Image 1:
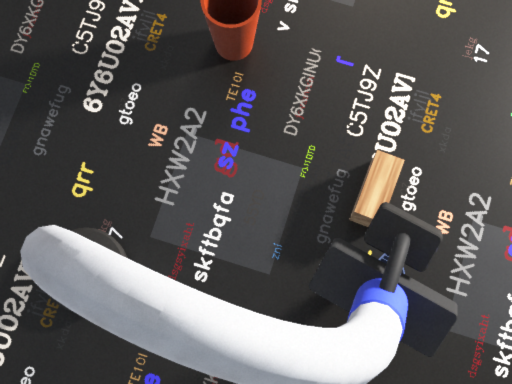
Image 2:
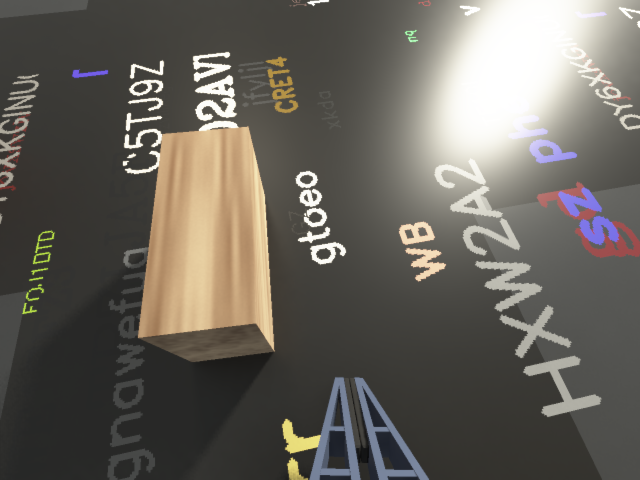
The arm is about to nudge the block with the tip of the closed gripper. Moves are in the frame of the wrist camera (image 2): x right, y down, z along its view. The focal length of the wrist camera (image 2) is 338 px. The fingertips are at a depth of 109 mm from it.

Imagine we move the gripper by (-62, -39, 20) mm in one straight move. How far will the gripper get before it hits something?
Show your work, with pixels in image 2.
Path of the gripper's tip: (348, 383) to (181, 259)
Height above the table: 15 mm to 15 mm
After 27 mm, a finger hits the block at (263, 337).
Answer: About 27 mm

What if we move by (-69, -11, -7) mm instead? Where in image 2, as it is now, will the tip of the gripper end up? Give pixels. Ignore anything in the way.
(122, 355)
